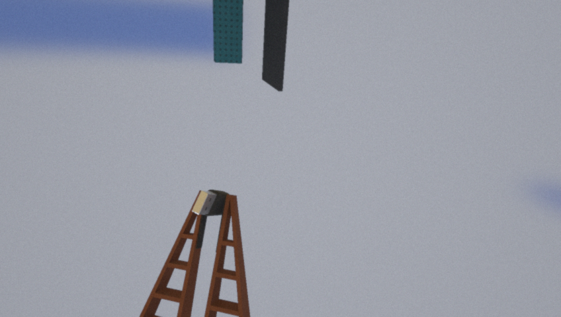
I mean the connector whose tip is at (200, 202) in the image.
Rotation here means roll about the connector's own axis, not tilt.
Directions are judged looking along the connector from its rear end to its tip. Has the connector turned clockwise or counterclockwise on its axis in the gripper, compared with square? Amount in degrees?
counterclockwise, 16.0 degrees

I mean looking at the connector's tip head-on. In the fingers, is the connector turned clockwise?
yes

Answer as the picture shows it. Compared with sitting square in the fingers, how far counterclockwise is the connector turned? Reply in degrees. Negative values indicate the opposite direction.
-16.0

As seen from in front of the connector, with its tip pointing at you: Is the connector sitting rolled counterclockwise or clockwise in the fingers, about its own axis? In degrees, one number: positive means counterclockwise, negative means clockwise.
-16.0

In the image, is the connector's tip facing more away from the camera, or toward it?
toward
